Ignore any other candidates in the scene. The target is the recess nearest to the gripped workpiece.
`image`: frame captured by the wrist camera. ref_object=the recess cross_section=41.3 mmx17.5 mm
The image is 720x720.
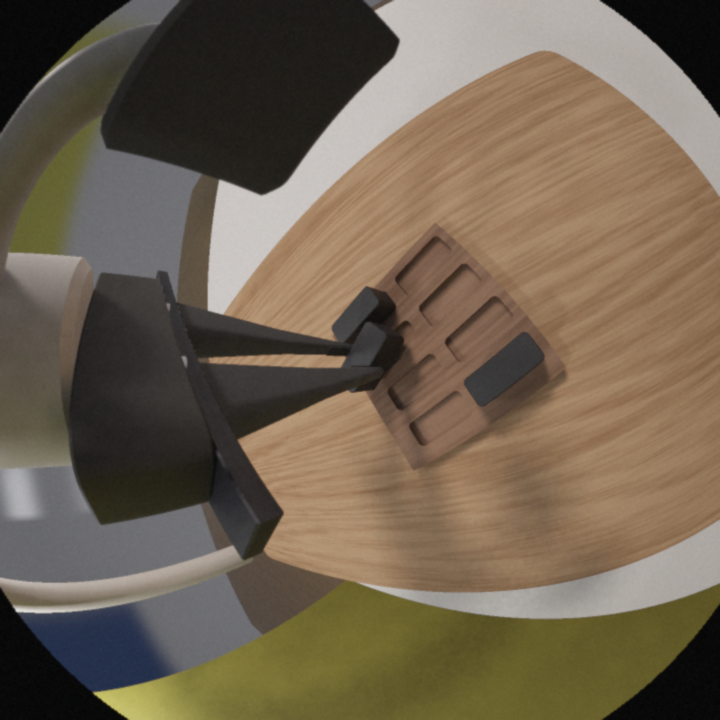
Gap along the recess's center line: 7 mm
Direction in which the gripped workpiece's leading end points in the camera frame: [0.54, 0.02, 0.84]
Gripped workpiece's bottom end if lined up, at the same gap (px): (386, 349)
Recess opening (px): (392, 349)
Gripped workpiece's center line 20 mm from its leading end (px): (362, 358)
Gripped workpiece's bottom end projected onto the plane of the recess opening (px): (386, 358)
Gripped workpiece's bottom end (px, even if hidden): (380, 359)
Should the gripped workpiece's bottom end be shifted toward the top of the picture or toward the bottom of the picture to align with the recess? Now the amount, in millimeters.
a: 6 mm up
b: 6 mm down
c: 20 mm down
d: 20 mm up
a
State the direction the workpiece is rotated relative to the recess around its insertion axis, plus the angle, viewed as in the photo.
counterclockwise, 18°
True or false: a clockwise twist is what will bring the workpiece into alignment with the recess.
True
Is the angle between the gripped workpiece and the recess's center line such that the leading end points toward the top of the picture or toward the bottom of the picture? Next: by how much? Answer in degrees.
Down, 2°
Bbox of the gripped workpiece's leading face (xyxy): [357, 326, 405, 390]
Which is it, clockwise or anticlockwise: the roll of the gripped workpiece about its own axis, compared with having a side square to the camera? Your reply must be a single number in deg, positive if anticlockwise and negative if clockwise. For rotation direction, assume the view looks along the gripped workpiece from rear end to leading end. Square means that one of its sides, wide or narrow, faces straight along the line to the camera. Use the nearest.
-32
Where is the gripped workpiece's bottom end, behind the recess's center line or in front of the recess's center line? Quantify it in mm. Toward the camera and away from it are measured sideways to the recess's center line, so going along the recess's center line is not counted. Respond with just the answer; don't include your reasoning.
Behind, 5 mm
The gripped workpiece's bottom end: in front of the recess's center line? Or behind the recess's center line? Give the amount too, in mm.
Behind, 5 mm
